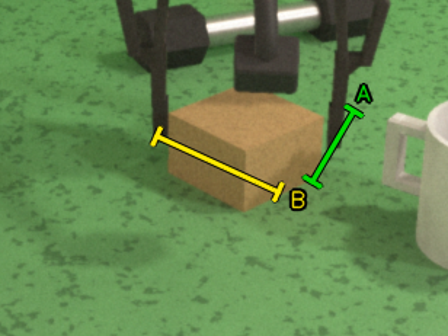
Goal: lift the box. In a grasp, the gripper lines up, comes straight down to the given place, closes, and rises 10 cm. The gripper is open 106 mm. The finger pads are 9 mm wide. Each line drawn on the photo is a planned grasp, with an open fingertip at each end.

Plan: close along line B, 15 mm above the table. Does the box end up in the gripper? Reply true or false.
true
